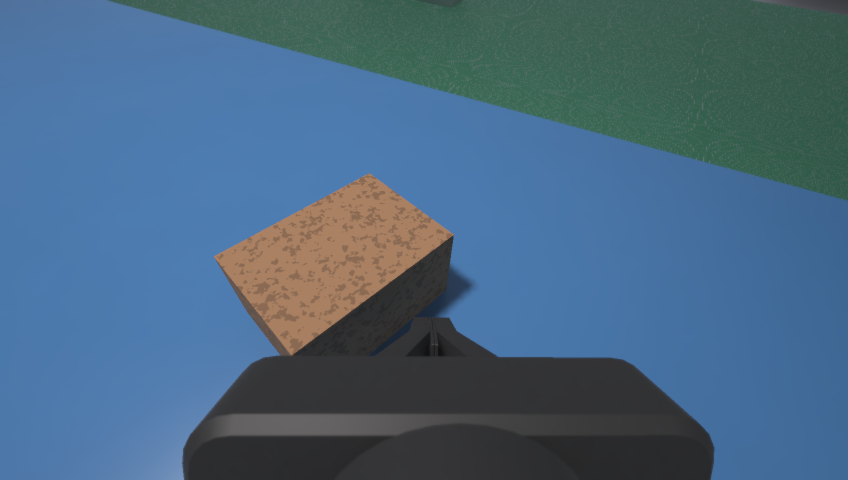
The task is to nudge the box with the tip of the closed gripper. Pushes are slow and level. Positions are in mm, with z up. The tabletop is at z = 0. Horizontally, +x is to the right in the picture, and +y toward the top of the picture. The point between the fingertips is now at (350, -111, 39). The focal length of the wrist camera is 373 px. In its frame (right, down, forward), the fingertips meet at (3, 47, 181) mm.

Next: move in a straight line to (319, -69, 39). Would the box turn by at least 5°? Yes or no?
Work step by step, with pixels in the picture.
The push goes from (431, 336) to (374, 265).
In the picture, it goes mostly up.
The center of mass is at (344, 275). Projected to the push's height, it's at (342, 262).
The push's line passes right of the center of mass.
Pushing up, right of the center of mass, turns it counterclockwise.
Answer: Yes

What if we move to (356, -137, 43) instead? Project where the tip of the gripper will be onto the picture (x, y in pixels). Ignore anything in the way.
(447, 386)
